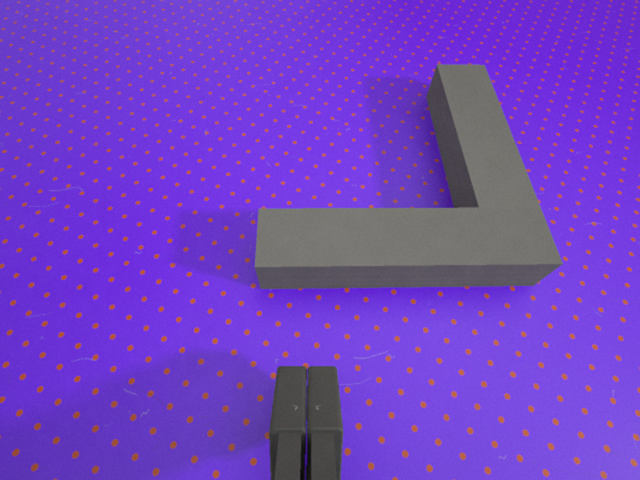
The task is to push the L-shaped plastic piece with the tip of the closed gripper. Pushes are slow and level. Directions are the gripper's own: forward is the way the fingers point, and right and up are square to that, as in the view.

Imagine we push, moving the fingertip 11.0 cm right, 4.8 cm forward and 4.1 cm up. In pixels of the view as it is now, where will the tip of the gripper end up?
[555, 241]

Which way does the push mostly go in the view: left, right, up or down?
right

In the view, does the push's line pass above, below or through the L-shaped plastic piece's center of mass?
Below it

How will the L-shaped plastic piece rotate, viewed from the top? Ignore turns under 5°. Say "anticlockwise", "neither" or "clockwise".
anticlockwise

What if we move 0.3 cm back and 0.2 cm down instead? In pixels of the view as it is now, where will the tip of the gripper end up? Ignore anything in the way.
[306, 404]
